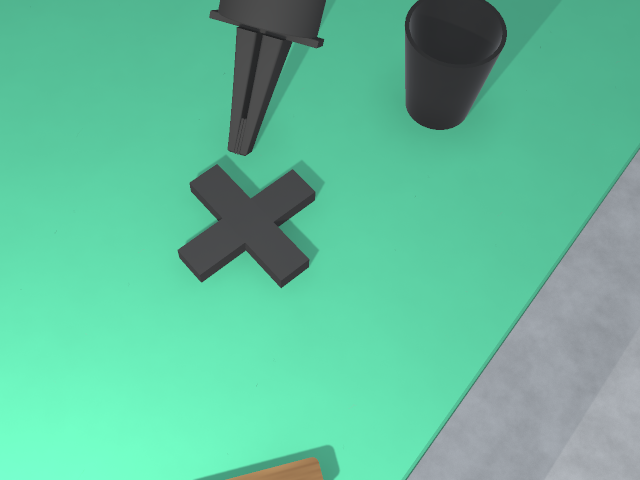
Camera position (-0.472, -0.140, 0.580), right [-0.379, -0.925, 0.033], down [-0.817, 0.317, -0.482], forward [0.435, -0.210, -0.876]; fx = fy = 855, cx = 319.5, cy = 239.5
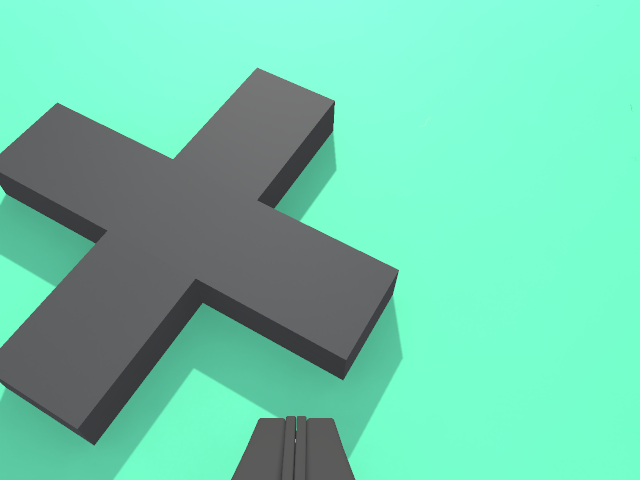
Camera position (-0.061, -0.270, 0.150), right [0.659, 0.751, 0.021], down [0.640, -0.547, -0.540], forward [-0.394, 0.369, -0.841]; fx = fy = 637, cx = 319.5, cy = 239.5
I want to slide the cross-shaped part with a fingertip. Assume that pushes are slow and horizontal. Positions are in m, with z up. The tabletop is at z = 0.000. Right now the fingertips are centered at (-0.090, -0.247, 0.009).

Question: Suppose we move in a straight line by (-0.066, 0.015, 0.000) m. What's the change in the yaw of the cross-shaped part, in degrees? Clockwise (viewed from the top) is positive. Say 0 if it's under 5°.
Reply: 0

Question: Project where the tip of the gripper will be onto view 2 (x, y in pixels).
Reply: (178, 222)
